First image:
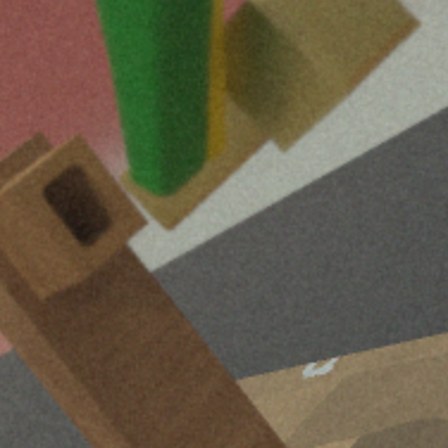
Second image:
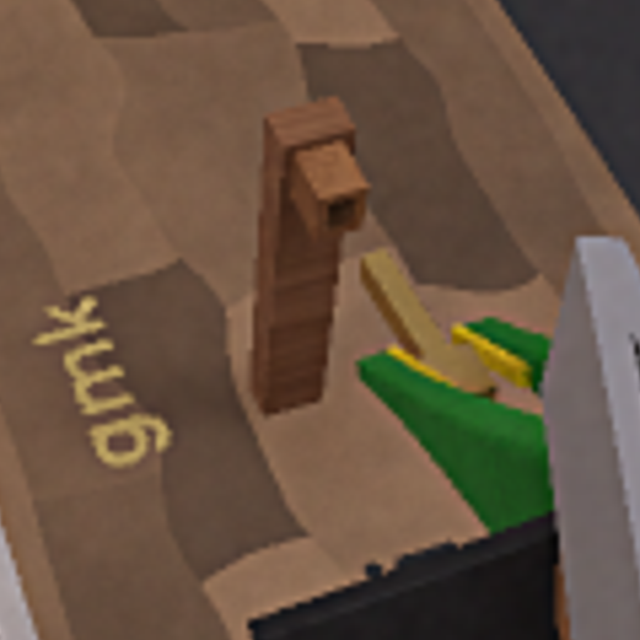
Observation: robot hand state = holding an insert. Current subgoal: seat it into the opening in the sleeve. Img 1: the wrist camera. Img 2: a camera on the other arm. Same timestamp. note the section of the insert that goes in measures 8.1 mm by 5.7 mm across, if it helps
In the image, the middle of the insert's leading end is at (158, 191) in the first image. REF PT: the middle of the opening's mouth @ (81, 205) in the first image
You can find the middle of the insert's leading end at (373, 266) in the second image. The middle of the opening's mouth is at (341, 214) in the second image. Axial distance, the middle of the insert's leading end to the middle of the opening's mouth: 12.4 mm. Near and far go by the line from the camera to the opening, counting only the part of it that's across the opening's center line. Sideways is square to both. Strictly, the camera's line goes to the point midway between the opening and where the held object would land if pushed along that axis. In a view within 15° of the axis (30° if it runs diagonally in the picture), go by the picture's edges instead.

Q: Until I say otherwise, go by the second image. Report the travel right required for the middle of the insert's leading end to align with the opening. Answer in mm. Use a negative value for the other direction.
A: -1.0
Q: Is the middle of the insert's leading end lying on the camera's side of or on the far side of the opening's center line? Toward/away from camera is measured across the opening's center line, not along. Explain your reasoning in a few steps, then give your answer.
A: The second image: tip at (373, 266), opening at (341, 214)
The first image: tip at (158, 191), opening at (81, 205)
Let g be the gap along the axis, d the offset away from the second image's camera, and s the offset to the right in the second image
s ≈ 1.0 mm
In the second image it looks 12.3 mm out along the axis: 0.82 g + 0.58 d = 12.3
In the first image it looks 2.7 mm across the axis (down is positive): 0.85 d - 0.53 s = 2.7
Solving: g = 12.3 mm, d = 3.8 mm
=> Far side
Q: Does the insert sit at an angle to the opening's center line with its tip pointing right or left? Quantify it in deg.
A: Left, 4°
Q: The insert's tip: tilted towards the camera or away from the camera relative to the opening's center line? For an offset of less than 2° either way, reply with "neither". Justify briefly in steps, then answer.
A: Tip at (373, 266)
30 mm back along its center line: (438, 366)
If it were straight, that would be at (434, 382)
The difference has a component of 10.4 px towards the camera
At about 2.51 px/mm, that's 10.4 / 2.51 = 4.1 mm
Its back end leans asin(4.1 / 30) = 8° that way, so its tip points away from the camera
=> Away
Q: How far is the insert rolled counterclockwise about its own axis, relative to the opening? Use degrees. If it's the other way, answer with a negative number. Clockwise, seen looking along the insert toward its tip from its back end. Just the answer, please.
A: 2
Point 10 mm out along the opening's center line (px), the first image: (117, 185)
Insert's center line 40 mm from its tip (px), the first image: (319, 28)
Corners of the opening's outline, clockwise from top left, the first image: (38, 191), (77, 159), (123, 219), (85, 251)
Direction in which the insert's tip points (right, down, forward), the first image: [-0.39, 0.41, 0.83]
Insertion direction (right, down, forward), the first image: [-0.48, 0.28, 0.83]
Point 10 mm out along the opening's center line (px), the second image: (360, 250)
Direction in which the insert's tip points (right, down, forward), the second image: [-0.35, -0.69, 0.64]
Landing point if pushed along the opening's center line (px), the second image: (350, 221)
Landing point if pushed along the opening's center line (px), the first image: (112, 215)
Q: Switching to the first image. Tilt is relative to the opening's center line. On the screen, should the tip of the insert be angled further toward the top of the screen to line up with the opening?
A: Yes
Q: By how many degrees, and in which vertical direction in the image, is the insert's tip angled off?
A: 9° down
